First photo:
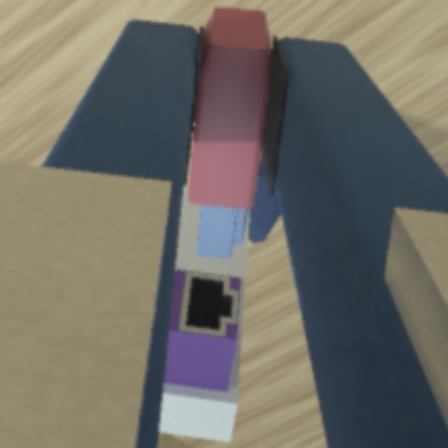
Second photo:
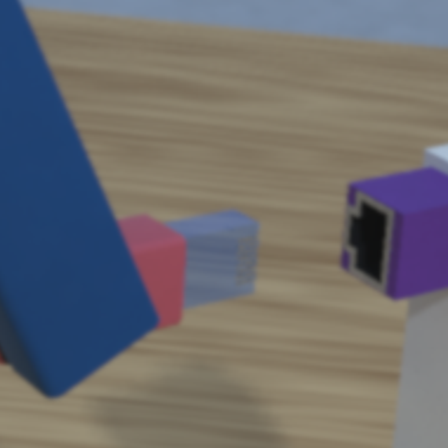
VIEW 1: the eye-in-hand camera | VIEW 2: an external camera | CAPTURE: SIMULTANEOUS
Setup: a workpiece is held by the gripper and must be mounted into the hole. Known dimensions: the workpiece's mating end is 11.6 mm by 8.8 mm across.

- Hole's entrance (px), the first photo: (205, 302)
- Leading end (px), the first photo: (215, 233)
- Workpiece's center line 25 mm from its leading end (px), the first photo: (226, 139)
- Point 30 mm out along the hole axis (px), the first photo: (219, 204)
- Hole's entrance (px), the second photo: (371, 241)
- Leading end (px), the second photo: (245, 250)
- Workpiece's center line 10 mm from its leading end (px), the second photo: (191, 262)
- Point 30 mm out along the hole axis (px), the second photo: (218, 275)
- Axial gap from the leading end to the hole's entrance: 25 mm
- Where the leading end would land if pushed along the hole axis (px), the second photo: (373, 222)
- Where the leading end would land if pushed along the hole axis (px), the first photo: (203, 316)
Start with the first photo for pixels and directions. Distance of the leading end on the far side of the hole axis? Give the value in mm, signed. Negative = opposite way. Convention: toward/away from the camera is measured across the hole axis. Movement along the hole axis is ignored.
-3
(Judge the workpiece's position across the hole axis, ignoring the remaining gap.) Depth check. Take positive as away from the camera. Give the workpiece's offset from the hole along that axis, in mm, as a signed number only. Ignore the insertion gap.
-3
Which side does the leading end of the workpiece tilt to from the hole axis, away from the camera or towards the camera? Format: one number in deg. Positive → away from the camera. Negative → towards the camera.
1
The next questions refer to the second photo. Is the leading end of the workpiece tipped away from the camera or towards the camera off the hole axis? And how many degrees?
1 deg away
